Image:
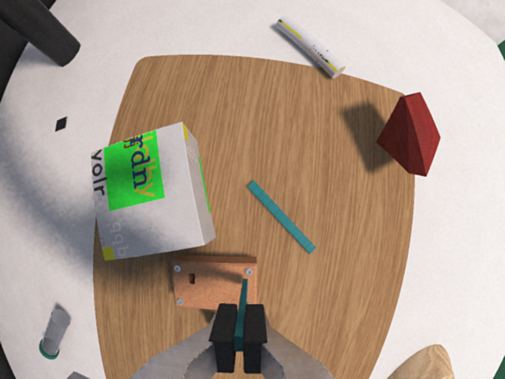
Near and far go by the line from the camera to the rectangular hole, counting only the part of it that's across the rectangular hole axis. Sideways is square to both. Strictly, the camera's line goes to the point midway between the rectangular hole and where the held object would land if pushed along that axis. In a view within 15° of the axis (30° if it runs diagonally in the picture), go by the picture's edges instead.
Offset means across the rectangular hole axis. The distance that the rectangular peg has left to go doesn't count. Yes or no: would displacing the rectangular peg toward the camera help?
No
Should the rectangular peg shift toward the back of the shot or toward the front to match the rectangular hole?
Toward the back
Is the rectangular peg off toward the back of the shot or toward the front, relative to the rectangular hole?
Toward the front
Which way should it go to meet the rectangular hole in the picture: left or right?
Left
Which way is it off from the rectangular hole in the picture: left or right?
Right
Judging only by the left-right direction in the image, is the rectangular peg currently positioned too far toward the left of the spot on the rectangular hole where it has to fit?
No
